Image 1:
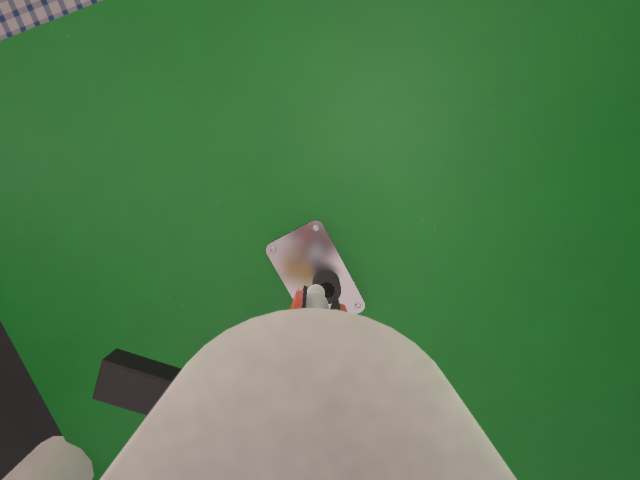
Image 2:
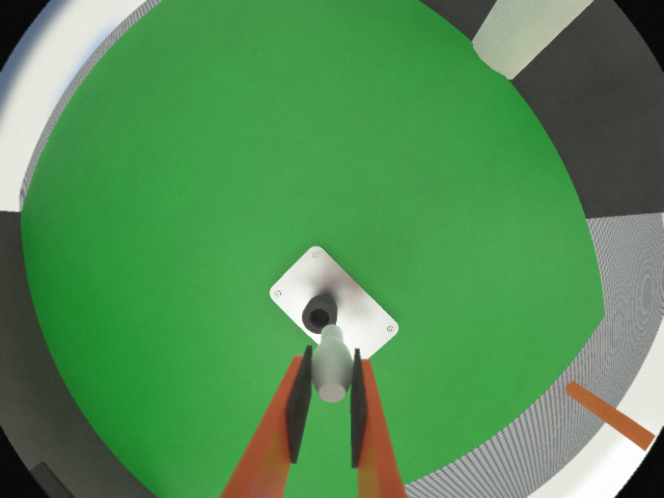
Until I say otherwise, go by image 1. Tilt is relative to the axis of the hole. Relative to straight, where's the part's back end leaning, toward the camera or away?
It's leaning toward the camera.
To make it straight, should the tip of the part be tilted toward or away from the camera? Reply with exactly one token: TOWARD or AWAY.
TOWARD
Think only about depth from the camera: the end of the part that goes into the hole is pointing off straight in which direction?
Away from the camera
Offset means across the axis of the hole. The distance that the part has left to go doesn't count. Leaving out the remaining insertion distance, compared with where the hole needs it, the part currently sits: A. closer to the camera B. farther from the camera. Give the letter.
A
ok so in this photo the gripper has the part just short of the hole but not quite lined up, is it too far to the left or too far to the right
too far to the left
